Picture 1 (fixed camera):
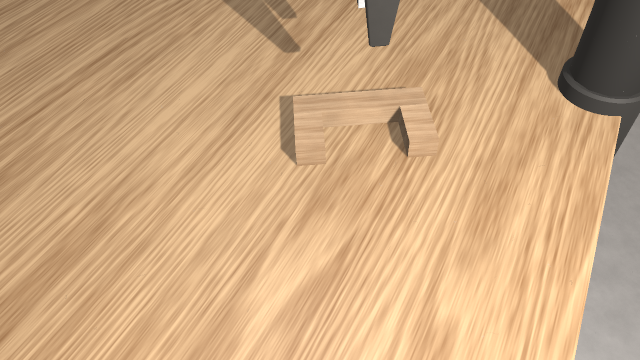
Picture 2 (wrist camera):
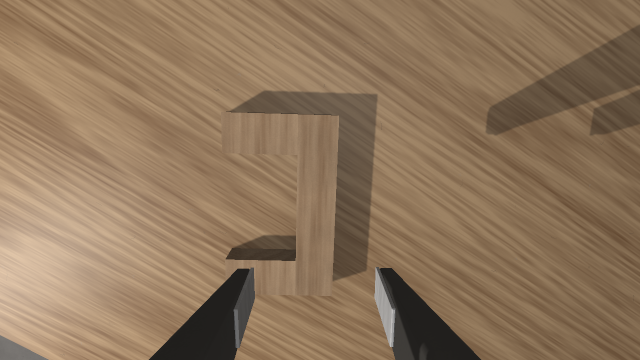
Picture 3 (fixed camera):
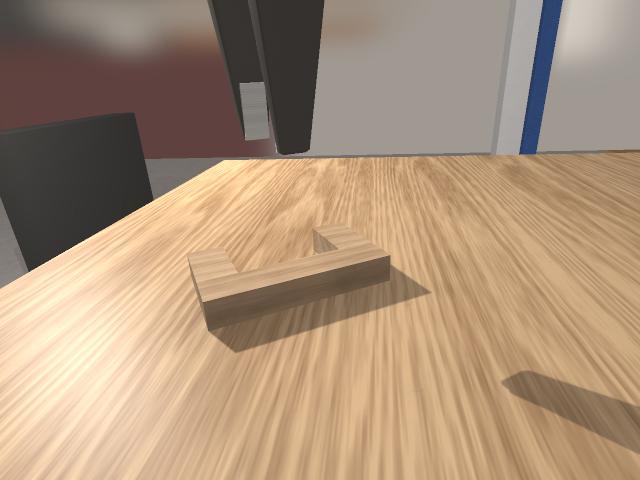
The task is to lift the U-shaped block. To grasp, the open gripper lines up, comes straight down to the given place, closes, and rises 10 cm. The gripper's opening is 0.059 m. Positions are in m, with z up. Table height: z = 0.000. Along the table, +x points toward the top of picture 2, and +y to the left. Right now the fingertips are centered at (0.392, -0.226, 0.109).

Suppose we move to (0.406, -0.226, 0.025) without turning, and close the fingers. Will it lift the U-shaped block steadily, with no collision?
No

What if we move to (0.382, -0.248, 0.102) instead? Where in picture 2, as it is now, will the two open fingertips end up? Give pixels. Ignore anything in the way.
(299, 293) and (413, 292)

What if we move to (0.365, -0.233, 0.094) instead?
(274, 313) and (382, 313)

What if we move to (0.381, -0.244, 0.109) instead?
(290, 303) and (409, 302)

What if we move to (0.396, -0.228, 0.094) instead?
(262, 261) and (373, 261)
